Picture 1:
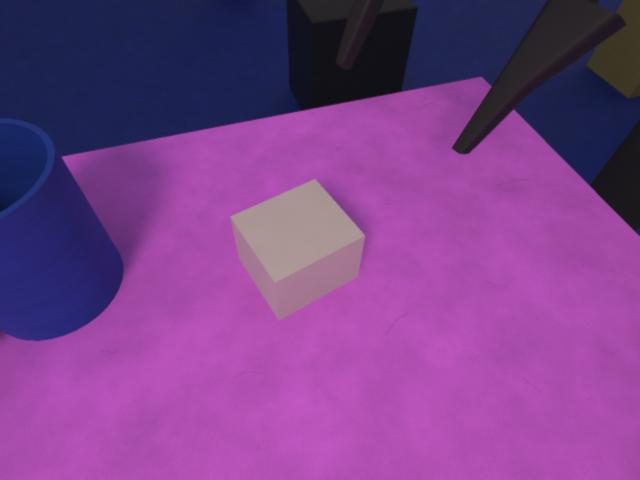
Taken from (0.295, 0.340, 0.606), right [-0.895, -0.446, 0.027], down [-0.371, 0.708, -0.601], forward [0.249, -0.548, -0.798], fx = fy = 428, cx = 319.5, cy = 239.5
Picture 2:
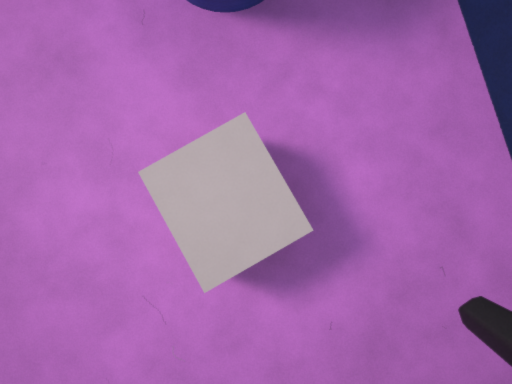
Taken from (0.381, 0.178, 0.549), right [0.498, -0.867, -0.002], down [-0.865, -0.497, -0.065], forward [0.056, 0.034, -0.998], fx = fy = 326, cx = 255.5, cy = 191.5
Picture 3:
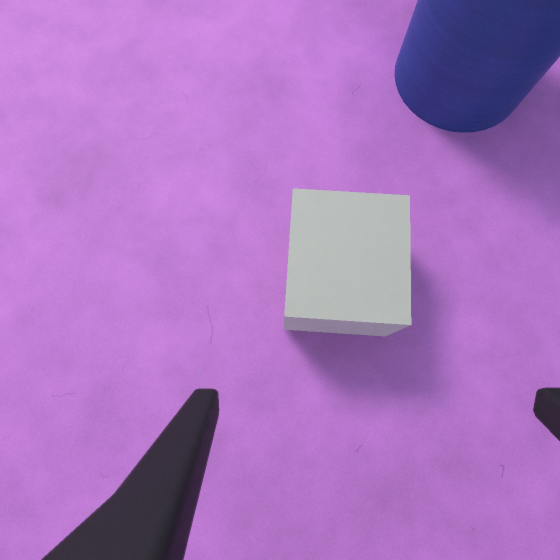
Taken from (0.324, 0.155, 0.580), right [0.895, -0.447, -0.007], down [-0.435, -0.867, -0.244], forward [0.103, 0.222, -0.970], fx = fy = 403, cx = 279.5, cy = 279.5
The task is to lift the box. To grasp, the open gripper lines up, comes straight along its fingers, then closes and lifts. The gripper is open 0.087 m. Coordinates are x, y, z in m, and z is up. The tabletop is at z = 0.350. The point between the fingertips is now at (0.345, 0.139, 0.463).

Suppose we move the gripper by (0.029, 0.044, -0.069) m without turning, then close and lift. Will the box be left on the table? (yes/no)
no
